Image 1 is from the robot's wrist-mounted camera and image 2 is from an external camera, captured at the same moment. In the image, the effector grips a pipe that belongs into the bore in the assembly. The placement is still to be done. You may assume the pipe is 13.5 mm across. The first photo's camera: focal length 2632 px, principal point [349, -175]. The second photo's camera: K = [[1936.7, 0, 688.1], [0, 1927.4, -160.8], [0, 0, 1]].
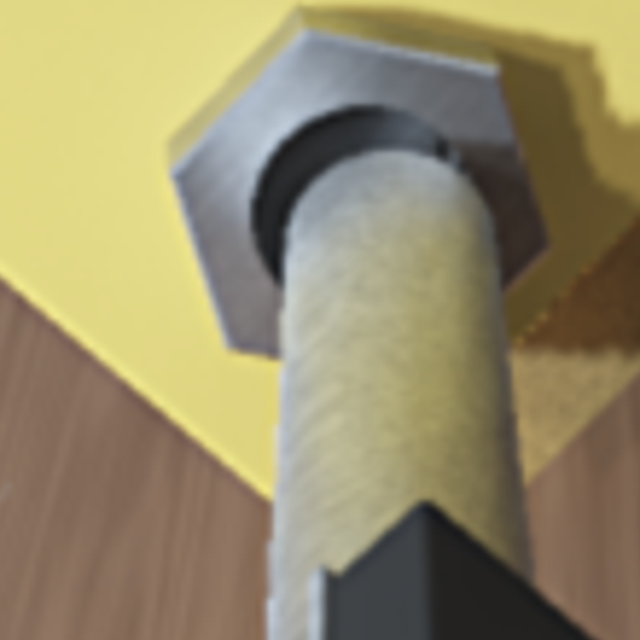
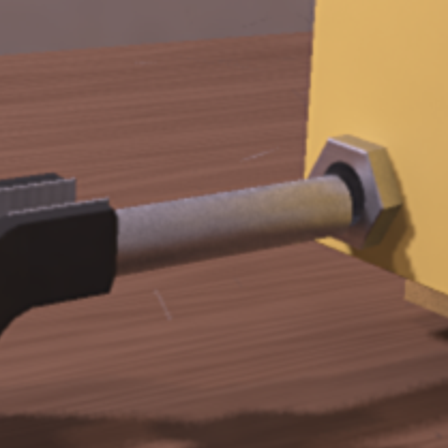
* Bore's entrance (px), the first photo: [362, 212]
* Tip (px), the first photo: [391, 246]
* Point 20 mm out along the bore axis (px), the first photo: [396, 330]
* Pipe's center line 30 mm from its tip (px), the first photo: [399, 495]
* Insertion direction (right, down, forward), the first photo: [-0.09, -0.20, 0.98]
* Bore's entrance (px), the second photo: [342, 193]
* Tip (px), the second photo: [334, 205]
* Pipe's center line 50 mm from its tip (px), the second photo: [127, 241]
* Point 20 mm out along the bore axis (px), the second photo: [271, 210]
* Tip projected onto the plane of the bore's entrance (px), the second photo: [342, 203]
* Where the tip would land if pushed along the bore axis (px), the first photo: [387, 235]
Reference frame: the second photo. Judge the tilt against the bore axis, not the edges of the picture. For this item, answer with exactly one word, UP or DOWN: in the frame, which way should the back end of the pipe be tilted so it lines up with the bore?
DOWN
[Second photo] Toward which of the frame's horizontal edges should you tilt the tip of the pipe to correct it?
Toward the top edge
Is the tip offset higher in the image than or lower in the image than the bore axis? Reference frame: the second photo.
Lower
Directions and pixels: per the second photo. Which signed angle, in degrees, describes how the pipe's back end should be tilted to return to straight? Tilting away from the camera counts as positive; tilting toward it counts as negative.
-7°
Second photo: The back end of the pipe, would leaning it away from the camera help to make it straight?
No
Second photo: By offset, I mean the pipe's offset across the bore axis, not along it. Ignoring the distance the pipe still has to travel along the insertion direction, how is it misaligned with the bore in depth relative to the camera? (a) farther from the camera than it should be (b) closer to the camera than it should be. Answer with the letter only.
a
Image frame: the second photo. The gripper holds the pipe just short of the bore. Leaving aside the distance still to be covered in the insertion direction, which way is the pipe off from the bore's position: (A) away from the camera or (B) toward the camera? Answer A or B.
A
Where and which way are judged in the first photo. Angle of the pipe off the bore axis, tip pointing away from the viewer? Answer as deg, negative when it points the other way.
-4
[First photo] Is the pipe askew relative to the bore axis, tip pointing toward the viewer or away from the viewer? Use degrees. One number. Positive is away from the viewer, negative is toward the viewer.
-4
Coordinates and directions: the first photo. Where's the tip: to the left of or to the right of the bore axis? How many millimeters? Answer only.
Right, 1.2 mm
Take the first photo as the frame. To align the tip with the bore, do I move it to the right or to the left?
Left
